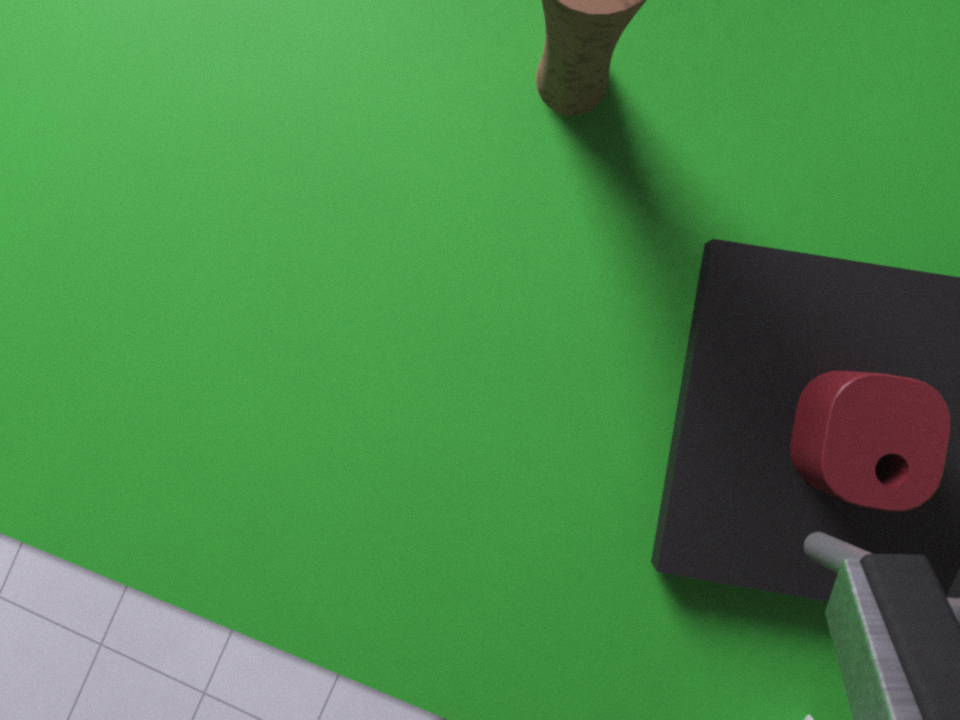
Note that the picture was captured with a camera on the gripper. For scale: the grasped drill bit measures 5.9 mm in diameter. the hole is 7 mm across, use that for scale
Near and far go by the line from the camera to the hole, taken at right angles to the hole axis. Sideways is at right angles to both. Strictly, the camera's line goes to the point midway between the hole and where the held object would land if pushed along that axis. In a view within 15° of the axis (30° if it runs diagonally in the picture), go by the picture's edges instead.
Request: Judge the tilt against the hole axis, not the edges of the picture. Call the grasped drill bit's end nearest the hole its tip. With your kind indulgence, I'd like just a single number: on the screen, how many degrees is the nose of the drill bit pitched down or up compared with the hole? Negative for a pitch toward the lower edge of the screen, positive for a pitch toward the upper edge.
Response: -3°
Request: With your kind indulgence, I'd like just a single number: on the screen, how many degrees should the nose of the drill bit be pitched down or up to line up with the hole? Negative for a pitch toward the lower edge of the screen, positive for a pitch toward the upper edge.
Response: +3°
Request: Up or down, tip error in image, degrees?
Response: Down 3°
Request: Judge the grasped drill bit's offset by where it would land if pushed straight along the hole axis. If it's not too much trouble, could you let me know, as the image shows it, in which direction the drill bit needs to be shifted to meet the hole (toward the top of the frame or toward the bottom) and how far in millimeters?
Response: Toward the top of the frame, 20.5 mm
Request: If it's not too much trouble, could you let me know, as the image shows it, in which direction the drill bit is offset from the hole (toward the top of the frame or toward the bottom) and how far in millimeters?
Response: Toward the bottom of the frame, 20.5 mm
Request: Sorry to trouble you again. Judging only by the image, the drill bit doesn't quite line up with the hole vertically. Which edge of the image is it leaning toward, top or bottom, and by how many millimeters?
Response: Bottom, 20.5 mm
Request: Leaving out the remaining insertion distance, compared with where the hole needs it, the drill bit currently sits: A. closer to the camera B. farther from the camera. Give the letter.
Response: A
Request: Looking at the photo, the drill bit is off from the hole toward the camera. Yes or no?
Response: Yes
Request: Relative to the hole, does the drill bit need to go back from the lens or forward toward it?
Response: Back from the lens, 9.5 mm.
